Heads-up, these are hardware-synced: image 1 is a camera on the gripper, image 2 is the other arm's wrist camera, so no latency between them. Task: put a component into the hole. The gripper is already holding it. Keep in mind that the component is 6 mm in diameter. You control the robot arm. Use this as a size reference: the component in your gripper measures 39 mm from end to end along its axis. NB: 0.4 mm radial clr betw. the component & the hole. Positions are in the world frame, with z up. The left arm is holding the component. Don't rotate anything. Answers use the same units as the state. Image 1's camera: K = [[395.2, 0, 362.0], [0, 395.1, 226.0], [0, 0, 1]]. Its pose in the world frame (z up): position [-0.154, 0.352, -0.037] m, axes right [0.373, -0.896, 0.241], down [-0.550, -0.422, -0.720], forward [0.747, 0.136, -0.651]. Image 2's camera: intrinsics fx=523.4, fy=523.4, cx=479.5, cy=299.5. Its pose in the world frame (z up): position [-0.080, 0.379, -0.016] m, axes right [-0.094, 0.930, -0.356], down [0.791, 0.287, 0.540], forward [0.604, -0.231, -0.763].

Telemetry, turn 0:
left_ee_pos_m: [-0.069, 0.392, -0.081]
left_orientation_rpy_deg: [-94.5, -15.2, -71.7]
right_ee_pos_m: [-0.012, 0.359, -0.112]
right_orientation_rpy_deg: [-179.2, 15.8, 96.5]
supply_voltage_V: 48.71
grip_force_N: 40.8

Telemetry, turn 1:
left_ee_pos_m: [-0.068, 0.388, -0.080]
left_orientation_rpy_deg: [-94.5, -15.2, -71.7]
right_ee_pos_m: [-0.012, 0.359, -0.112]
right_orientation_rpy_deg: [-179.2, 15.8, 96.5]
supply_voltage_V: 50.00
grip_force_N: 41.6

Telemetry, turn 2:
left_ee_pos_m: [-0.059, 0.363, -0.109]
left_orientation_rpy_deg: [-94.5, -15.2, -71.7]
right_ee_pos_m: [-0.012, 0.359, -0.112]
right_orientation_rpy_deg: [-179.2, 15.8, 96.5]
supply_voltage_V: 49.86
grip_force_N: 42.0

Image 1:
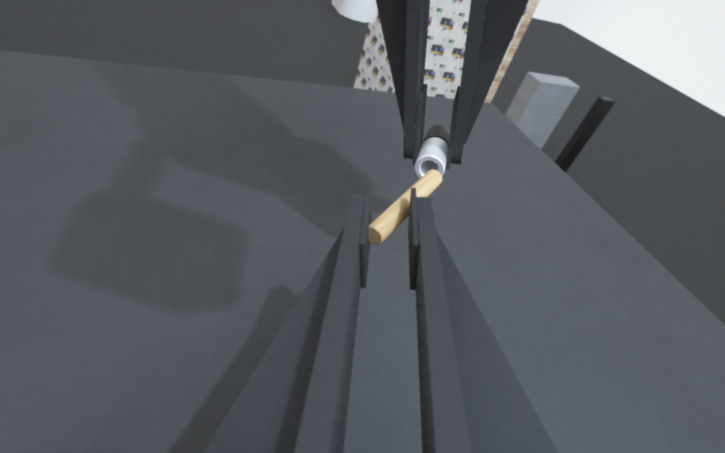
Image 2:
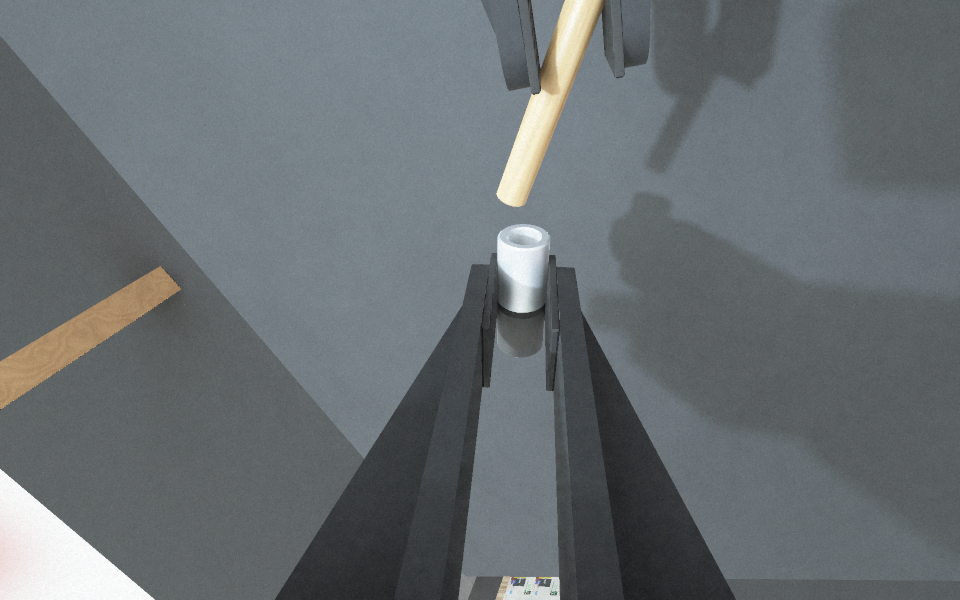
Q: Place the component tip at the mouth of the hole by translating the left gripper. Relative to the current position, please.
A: [0.009, 0.003, -0.003]
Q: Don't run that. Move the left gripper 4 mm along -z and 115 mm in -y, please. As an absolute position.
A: [-0.059, 0.248, -0.113]
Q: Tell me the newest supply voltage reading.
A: 49.86 V
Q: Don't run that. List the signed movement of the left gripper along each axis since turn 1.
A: [0.009, -0.025, -0.029]
